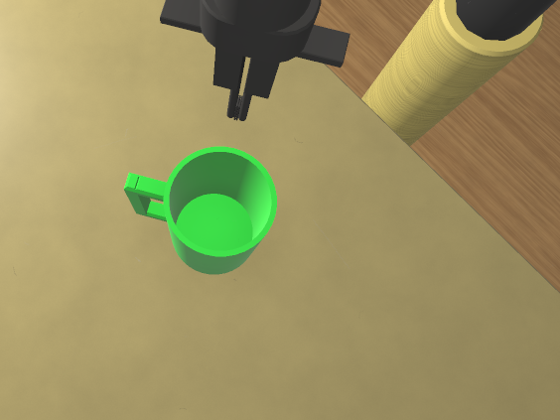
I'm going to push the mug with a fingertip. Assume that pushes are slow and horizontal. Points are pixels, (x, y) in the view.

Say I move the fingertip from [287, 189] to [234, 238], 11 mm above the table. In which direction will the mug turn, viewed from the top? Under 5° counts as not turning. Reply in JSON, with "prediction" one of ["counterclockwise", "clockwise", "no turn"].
{"prediction": "clockwise"}
